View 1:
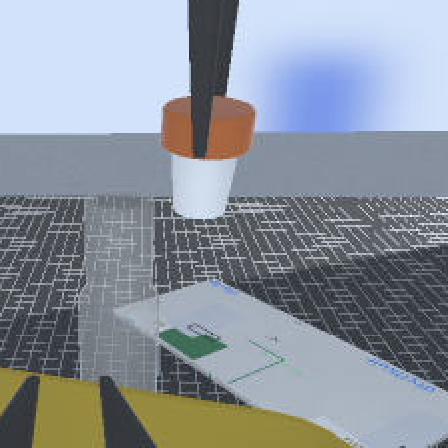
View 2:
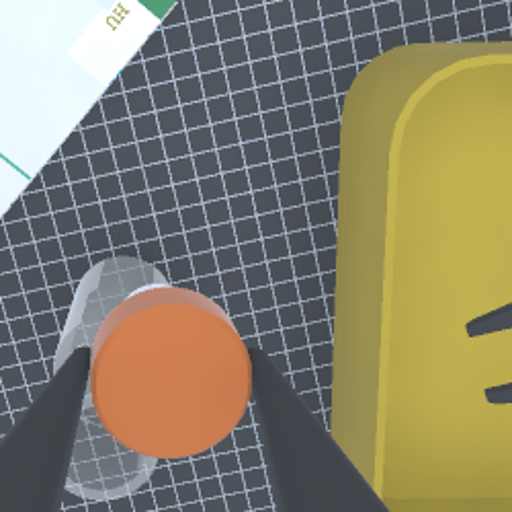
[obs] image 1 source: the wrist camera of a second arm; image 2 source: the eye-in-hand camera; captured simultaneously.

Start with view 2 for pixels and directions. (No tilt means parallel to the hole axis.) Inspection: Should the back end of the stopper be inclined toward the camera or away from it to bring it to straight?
The back end should be inclined 4° away from the camera.
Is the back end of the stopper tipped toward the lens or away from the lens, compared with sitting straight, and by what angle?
Toward the lens, 4°
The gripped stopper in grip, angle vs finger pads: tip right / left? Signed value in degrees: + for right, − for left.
-6
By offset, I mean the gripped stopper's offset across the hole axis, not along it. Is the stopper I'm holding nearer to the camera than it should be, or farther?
It's nearer than it should be.
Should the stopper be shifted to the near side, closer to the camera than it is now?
No
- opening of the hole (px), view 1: [119, 198]
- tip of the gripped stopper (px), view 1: [199, 208]
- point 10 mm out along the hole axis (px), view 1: [119, 174]
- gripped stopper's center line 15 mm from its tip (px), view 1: [202, 169]
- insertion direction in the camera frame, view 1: [0.03, 0.91, 0.40]
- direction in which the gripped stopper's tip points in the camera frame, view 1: [0.01, 0.86, 0.50]
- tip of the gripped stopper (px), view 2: [156, 322]
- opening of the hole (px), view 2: [100, 449]
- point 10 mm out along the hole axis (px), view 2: [97, 471]
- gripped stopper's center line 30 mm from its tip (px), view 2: [169, 370]
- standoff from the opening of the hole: 0.0028 m
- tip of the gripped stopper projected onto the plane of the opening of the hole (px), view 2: [156, 317]
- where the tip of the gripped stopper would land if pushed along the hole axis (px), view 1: [198, 216]
